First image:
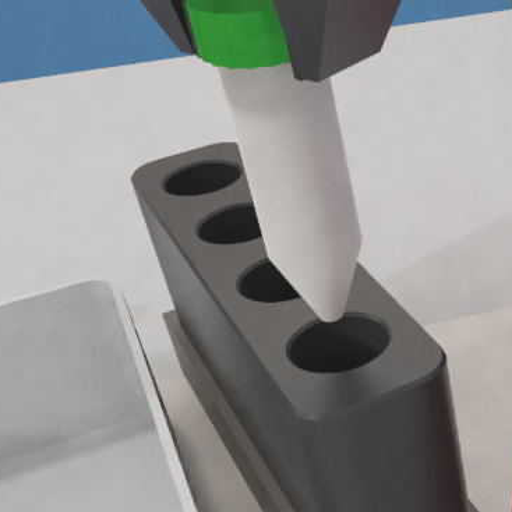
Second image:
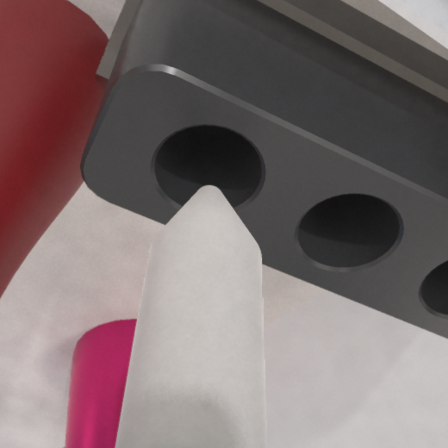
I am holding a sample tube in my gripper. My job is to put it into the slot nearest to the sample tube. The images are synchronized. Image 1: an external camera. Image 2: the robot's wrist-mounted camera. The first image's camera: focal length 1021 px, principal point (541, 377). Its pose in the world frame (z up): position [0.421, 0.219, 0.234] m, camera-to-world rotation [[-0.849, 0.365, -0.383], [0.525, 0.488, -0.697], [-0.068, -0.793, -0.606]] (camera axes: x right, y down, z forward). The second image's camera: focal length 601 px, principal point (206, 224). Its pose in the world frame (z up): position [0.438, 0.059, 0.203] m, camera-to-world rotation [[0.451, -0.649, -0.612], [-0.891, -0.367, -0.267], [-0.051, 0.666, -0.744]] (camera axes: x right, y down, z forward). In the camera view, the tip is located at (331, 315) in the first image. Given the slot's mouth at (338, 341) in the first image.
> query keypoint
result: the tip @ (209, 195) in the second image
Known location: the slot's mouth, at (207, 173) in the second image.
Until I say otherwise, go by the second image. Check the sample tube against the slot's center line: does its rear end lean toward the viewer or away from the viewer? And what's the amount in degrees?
0°
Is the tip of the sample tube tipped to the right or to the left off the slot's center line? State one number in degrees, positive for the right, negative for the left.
0
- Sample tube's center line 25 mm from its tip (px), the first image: (308, 216)
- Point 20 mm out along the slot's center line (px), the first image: (321, 265)
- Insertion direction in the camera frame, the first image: [0.07, 0.79, 0.61]
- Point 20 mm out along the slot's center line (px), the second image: (202, 239)
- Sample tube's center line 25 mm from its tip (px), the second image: (202, 288)
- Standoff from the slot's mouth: 6.7 mm
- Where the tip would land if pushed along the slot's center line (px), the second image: (211, 174)
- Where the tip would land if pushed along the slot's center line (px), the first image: (337, 339)
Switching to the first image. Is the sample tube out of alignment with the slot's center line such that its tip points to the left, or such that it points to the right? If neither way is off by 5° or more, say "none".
none
